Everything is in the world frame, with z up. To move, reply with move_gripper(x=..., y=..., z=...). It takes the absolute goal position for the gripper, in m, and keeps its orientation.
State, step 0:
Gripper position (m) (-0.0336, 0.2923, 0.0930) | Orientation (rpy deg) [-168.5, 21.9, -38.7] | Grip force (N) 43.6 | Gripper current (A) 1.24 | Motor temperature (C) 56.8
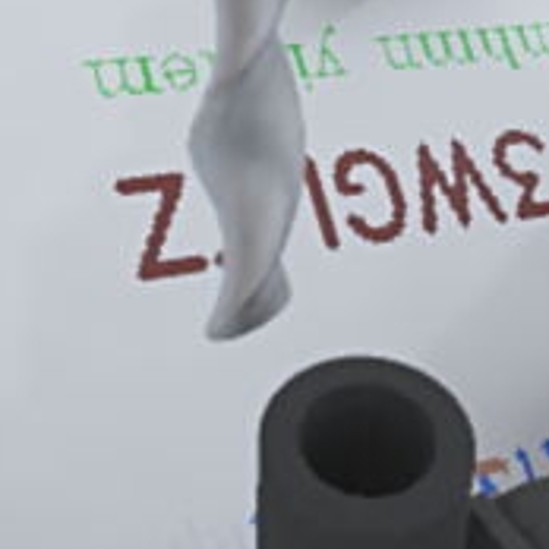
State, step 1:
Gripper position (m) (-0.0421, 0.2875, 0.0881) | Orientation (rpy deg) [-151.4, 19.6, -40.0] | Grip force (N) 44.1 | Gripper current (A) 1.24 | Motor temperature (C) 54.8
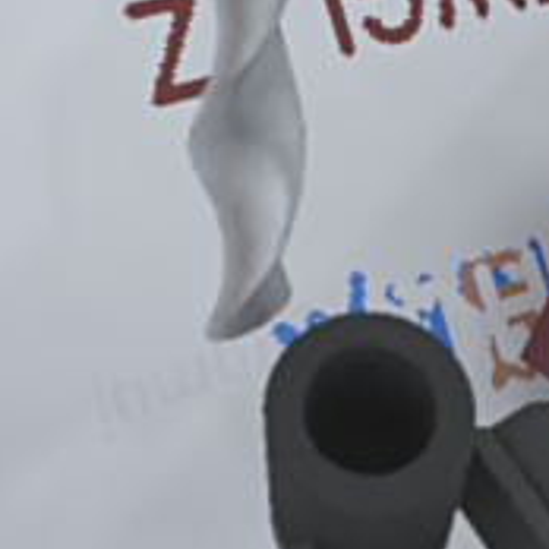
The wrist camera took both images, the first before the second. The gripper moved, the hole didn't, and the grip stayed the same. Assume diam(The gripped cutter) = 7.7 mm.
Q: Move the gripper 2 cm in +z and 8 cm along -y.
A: move_gripper(x=-0.0421, y=0.2075, z=0.1081)
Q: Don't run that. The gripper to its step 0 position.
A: move_gripper(x=-0.0336, y=0.2923, z=0.0930)
